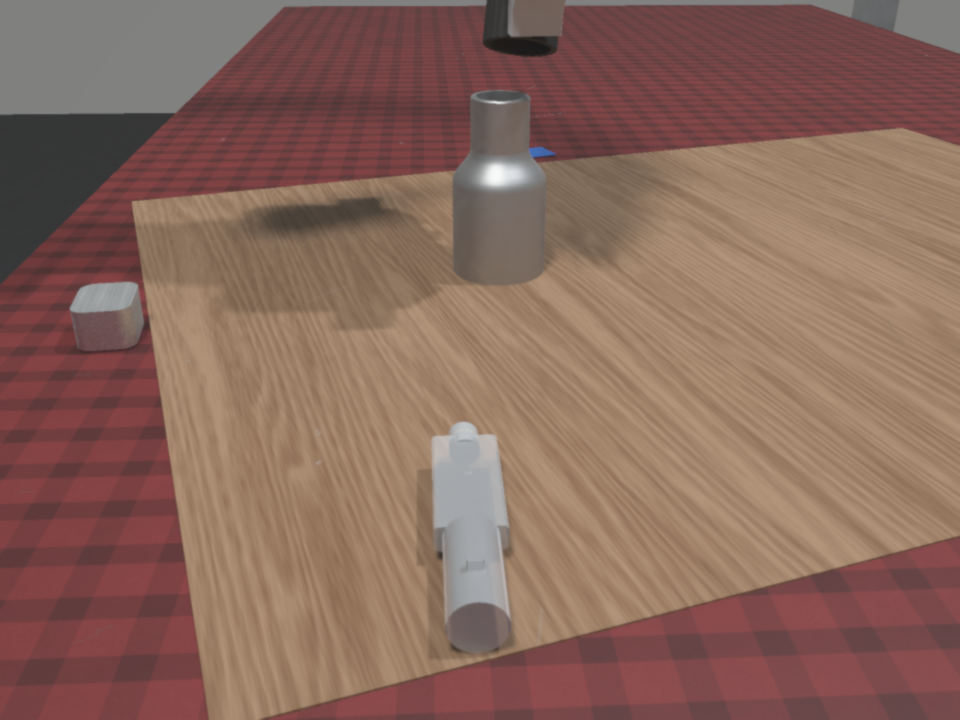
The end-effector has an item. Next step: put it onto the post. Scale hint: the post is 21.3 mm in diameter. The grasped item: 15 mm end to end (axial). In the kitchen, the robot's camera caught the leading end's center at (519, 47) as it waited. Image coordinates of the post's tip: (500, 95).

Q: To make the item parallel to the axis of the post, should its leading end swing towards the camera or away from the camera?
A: away

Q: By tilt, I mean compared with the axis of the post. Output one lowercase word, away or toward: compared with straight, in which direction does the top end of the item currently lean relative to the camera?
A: away

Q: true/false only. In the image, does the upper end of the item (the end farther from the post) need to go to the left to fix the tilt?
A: true

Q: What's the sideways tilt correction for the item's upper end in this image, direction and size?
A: Left, 5°

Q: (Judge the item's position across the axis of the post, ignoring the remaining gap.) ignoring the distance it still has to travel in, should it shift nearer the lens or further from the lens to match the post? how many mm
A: nearer the lens, 10.7 mm

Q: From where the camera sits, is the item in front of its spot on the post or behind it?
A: behind

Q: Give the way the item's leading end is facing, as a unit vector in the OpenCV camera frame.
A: [-0.10, 0.99, 0.08]

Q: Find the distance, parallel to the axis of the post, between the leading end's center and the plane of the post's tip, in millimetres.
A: 15.1 mm

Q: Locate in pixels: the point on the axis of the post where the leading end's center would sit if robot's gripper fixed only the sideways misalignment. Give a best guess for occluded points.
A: (500, 51)

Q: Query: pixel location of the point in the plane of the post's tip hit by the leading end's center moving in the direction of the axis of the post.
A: (518, 90)

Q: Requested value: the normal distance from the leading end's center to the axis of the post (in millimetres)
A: 12.6 mm
